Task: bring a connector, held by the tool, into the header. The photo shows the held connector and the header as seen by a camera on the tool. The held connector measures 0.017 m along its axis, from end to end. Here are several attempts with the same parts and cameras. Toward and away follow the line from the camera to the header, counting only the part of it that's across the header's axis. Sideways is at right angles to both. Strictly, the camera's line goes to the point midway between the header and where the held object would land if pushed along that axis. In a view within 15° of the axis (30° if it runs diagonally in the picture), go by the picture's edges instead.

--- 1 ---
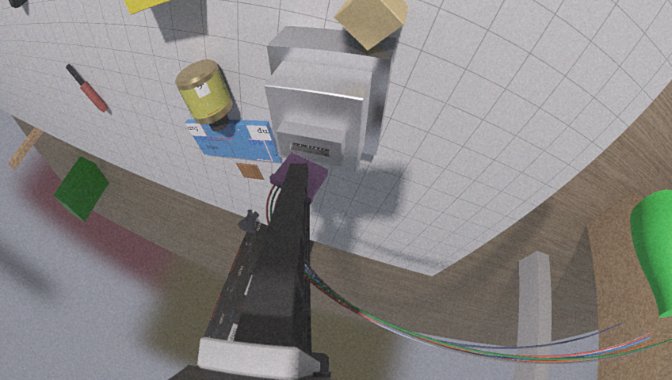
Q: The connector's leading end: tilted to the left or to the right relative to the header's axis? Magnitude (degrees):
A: Right, 12 deg

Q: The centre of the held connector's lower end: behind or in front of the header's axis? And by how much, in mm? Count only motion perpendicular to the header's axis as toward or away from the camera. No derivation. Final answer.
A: In front, 1 mm

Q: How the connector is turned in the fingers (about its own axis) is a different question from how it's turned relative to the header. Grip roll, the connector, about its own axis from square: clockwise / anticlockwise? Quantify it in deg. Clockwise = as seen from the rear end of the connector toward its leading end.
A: Clockwise, 8 deg

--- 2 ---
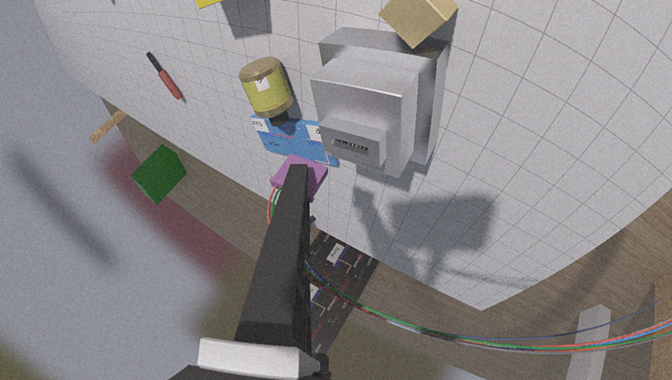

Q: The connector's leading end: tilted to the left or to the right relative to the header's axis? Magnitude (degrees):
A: Left, 5 deg

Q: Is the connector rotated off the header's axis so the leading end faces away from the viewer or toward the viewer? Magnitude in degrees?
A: 0 deg

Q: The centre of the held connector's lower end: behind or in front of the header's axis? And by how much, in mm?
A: Behind, 6 mm

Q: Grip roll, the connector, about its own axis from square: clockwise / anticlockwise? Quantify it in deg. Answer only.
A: 0 deg

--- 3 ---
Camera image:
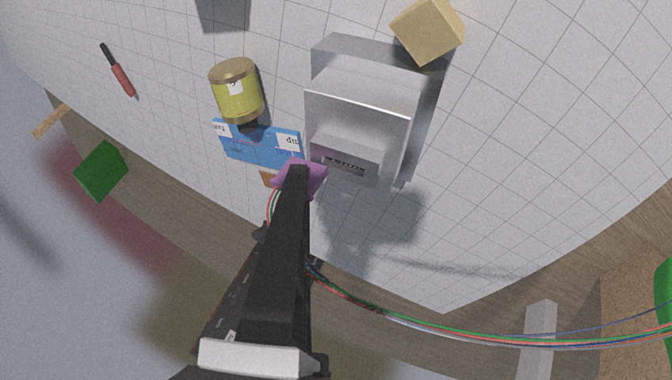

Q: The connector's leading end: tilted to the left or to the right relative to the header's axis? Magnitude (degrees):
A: Right, 2 deg

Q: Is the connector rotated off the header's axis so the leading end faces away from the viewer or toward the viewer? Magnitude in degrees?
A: Toward, 5 deg

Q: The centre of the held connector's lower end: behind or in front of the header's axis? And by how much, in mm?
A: Behind, 10 mm

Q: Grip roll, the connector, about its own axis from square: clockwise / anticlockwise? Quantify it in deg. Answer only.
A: Anticlockwise, 8 deg

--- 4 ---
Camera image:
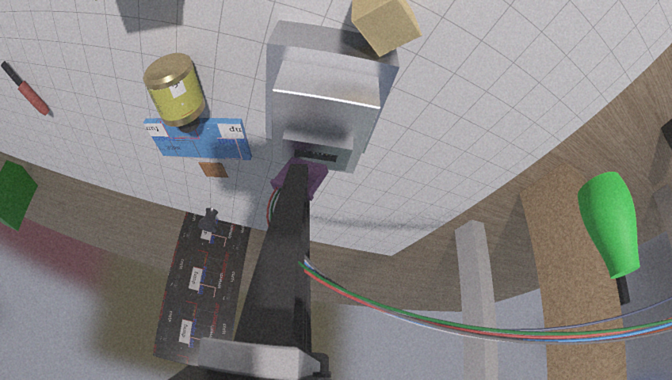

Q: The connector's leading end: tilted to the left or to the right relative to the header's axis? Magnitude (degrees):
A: Right, 24 deg

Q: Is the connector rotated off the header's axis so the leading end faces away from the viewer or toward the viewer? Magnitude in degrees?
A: 0 deg

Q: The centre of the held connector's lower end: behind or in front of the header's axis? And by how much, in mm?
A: Behind, 2 mm

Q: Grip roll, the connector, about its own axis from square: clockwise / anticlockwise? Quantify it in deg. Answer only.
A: Anticlockwise, 13 deg

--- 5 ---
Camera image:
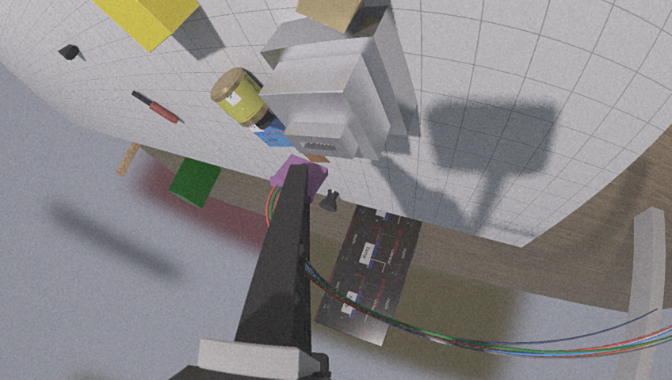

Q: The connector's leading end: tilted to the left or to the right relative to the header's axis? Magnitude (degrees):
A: Right, 11 deg

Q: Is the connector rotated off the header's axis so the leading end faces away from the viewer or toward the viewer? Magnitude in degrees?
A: Away, 12 deg

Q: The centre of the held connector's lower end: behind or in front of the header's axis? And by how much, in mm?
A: 0 mm

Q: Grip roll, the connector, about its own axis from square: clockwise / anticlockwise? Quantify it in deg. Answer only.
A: 0 deg
